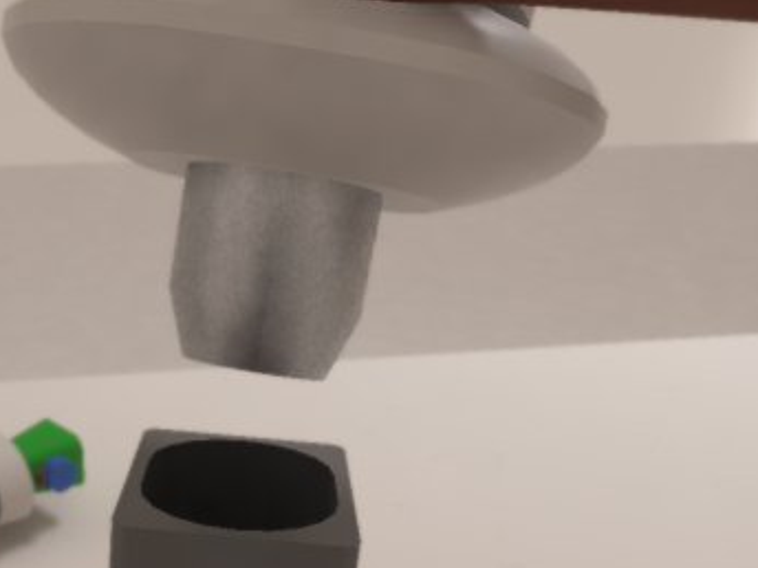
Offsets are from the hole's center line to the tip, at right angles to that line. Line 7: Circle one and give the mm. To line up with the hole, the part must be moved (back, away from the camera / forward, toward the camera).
Forward, toward the camera, 6 mm
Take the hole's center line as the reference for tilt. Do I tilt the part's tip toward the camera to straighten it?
No.
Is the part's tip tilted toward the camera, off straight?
Yes.
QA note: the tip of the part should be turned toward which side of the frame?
Right
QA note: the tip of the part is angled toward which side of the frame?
Left
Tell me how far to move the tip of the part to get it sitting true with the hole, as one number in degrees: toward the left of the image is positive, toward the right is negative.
-4°
